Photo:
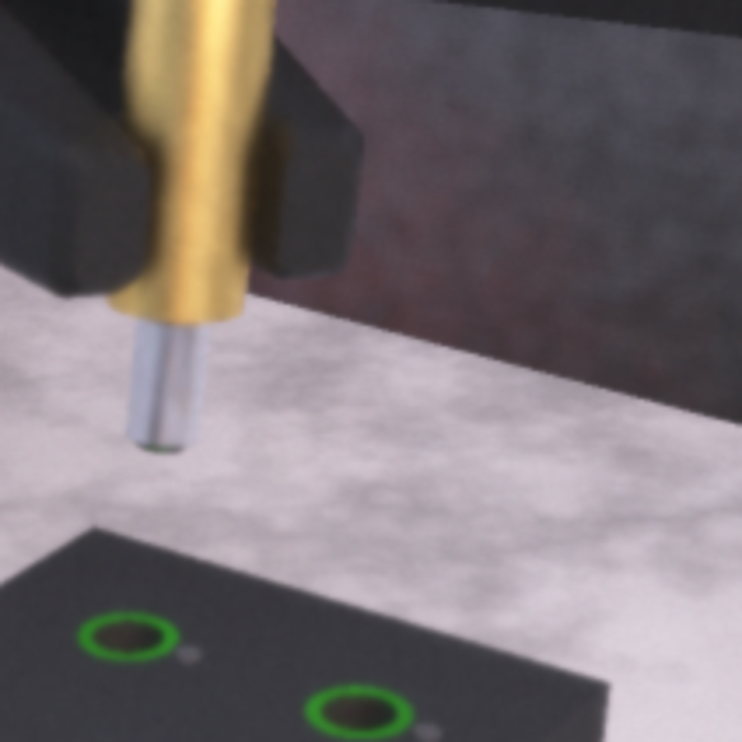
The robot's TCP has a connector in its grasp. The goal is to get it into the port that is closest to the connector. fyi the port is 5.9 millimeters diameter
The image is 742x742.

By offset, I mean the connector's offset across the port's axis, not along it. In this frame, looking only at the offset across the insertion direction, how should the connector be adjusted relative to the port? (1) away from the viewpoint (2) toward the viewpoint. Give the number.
1
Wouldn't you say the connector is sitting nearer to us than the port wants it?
Yes
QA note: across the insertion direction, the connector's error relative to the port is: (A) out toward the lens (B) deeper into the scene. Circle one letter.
A
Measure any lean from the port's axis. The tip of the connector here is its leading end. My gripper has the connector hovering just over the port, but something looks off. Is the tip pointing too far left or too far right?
Too far left.
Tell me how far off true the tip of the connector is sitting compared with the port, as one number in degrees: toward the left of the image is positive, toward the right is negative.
4°
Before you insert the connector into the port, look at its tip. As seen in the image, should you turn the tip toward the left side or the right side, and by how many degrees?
The right side, 4 degrees
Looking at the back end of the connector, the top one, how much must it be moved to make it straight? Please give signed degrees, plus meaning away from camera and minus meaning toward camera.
-6°
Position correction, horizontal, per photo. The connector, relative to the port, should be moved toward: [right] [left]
Left
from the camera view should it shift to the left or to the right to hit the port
to the left
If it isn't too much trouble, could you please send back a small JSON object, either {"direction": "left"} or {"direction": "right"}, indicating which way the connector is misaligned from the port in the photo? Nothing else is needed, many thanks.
{"direction": "right"}
